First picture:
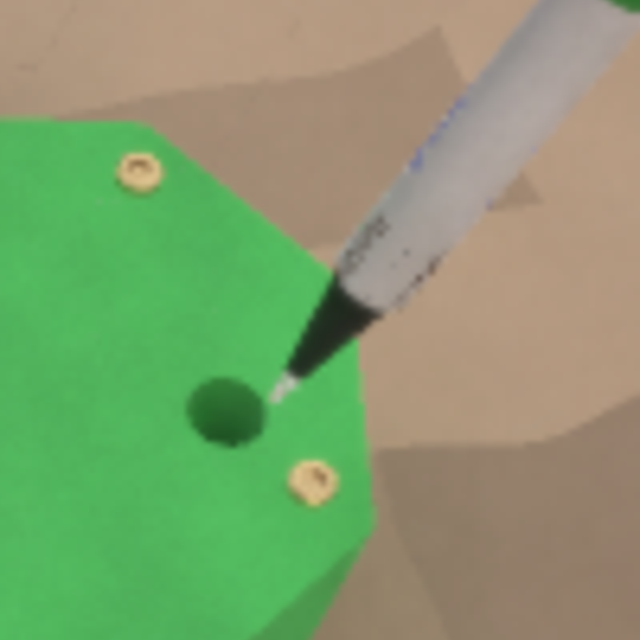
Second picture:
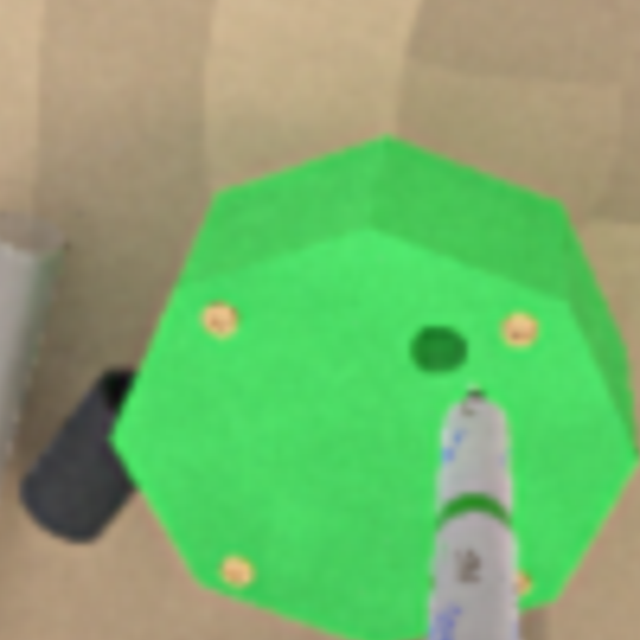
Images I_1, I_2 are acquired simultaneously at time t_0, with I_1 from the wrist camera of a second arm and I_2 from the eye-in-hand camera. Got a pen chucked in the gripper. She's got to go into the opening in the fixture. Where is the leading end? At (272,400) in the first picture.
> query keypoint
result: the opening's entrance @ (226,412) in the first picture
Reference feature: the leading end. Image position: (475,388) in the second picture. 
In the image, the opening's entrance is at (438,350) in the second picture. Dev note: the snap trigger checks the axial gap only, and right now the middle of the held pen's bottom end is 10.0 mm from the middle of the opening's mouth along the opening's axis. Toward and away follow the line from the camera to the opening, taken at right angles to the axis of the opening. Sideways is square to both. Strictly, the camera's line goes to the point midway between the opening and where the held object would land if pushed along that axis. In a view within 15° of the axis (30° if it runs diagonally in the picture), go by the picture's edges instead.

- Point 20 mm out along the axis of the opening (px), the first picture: (276,295)
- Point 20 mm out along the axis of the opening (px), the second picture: (431,423)
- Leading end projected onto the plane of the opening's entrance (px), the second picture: (477,352)
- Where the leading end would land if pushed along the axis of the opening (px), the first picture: (247,454)

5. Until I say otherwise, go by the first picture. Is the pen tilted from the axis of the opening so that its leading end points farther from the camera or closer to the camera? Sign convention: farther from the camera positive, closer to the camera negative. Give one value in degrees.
-11

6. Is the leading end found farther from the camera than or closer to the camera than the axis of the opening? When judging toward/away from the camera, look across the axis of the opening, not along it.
Closer

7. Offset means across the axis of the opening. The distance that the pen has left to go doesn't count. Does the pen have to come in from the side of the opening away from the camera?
No

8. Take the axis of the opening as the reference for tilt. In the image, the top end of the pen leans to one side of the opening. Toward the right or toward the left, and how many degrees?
Toward the right, 12°

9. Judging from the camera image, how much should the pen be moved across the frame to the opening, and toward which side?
3.9 mm toward the left
